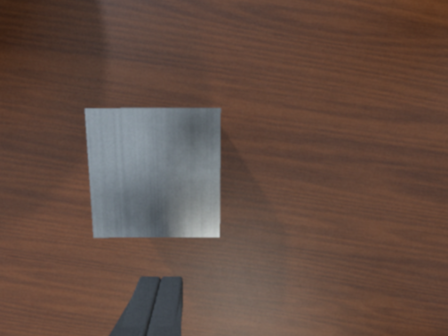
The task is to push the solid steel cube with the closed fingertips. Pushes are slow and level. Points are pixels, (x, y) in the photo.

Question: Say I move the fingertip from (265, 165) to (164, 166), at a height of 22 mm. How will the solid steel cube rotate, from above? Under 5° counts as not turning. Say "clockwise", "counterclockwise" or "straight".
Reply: straight
